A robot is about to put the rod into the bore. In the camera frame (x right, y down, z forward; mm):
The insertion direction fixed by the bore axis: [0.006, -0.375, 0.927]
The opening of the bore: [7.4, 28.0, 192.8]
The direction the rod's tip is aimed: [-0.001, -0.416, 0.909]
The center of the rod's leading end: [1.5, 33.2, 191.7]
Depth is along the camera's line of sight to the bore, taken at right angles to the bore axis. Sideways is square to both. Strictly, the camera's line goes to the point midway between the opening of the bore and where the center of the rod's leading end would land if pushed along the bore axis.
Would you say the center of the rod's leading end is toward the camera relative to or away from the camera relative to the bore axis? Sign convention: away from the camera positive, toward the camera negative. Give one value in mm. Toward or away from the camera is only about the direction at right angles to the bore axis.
+4
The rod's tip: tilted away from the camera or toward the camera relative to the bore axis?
Toward
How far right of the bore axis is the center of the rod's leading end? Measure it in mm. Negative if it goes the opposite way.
-6
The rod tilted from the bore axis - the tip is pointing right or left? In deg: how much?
0°
